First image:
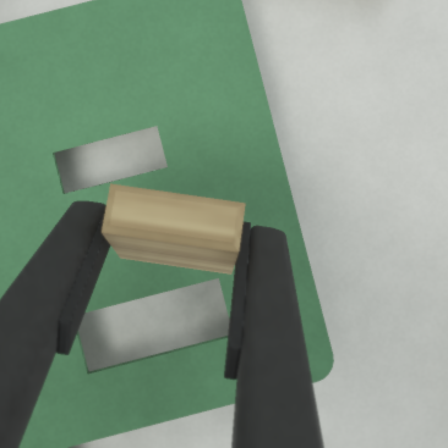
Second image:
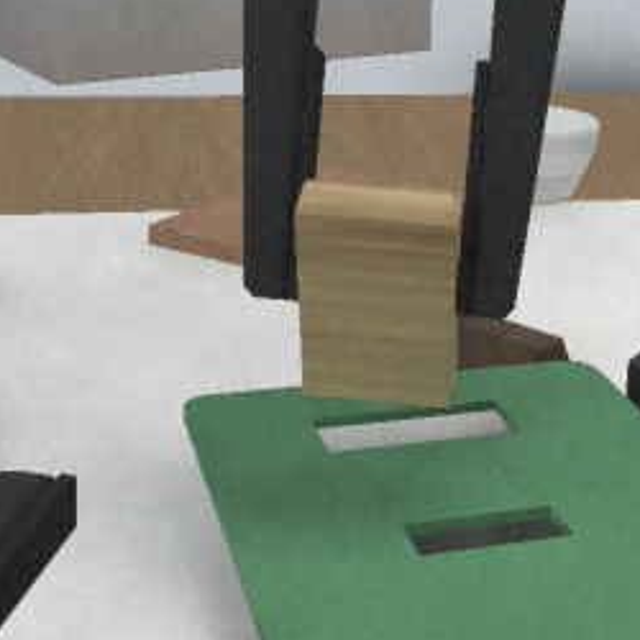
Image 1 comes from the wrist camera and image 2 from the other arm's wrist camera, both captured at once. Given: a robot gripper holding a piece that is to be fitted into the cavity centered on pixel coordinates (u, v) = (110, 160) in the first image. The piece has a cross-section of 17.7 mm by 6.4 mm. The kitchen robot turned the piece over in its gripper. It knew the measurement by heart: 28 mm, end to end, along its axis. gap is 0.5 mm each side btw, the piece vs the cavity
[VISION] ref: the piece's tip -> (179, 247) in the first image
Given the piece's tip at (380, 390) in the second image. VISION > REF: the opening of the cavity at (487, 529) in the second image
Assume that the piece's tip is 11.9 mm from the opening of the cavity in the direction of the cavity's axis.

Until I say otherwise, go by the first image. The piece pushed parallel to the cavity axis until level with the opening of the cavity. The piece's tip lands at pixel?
(182, 236)

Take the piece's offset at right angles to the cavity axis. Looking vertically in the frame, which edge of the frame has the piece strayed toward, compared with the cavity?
The bottom edge

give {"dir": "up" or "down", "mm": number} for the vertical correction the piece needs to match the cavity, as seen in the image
{"dir": "up", "mm": 13}

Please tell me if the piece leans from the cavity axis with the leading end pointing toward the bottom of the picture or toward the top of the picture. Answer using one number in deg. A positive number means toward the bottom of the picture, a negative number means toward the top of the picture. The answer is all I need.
17

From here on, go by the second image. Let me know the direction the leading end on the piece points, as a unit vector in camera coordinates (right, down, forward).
[-0.06, 0.77, 0.63]

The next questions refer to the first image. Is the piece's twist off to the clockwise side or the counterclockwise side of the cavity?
clockwise

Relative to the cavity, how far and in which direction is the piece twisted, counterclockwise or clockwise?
It's twisted 23° clockwise.

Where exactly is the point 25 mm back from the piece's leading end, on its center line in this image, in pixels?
(174, 220)

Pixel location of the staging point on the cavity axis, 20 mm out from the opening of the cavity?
(93, 166)

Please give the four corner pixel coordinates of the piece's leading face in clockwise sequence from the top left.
(132, 226), (230, 240), (226, 268), (128, 253)

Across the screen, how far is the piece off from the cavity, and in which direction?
13 mm to the right

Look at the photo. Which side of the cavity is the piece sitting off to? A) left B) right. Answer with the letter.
B

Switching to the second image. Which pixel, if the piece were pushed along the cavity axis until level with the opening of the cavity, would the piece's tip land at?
(379, 478)

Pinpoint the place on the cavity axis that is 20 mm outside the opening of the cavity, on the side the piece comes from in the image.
(494, 372)

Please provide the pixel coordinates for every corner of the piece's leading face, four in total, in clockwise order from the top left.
(319, 373), (447, 384), (443, 408), (312, 396)

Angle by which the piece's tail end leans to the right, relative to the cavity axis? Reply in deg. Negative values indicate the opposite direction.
0
